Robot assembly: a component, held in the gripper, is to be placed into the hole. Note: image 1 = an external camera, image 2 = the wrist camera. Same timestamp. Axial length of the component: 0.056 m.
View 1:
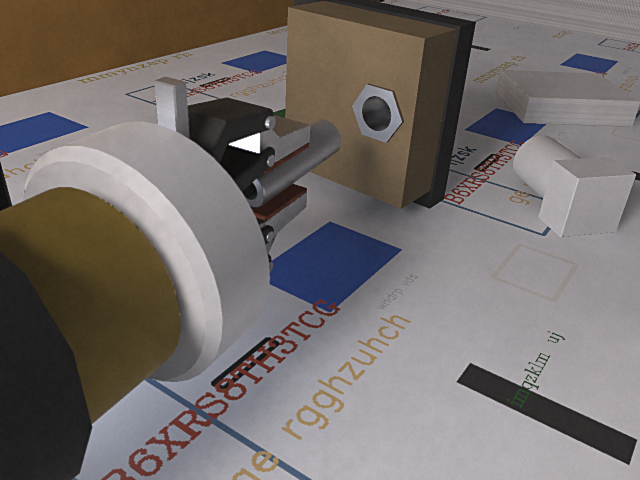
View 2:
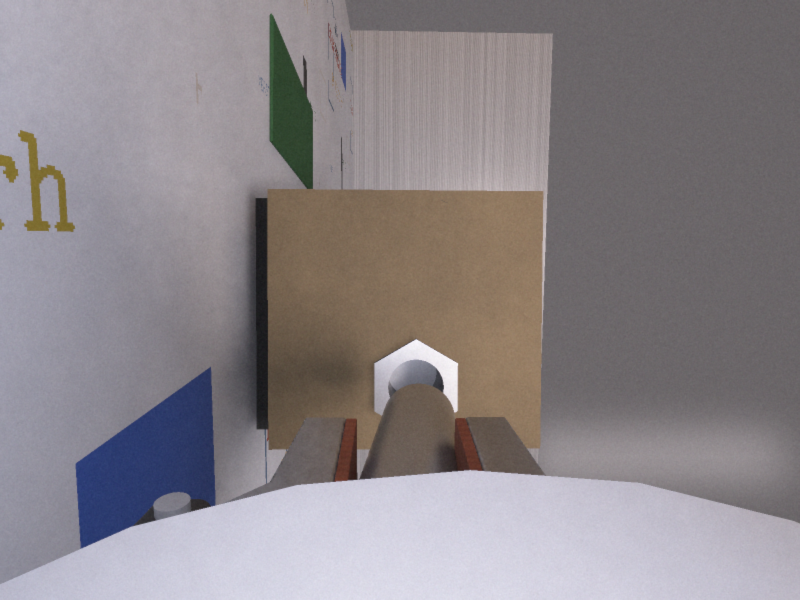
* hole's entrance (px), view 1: x=376, y=113
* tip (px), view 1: x=325, y=137
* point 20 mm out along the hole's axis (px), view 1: x=353, y=123
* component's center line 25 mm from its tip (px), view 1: x=293, y=158
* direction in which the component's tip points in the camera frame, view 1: [0.57, -0.49, 0.66]
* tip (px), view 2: x=419, y=418
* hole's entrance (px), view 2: x=416, y=387
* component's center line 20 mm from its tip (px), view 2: x=414, y=449
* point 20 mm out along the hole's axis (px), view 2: x=419, y=401
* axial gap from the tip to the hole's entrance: 41.2 mm
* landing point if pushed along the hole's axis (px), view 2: x=412, y=386
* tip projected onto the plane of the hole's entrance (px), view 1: x=375, y=116

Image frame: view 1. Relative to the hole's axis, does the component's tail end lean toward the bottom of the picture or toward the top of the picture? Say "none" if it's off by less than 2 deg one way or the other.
down

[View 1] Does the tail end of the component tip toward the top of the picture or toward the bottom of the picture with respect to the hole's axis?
down

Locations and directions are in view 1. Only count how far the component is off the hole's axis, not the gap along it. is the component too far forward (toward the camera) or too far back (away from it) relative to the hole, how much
too far back, 1.0 mm

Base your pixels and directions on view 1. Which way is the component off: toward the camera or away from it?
Away from the camera, 1.0 mm.

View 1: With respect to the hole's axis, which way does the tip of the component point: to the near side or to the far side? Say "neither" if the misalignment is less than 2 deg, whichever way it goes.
neither

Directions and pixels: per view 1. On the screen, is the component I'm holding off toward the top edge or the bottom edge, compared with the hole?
bottom

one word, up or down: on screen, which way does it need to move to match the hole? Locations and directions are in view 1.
up

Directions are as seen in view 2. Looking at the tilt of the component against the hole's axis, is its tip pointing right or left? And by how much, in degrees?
6 deg right

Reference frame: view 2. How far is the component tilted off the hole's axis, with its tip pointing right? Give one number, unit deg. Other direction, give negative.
6
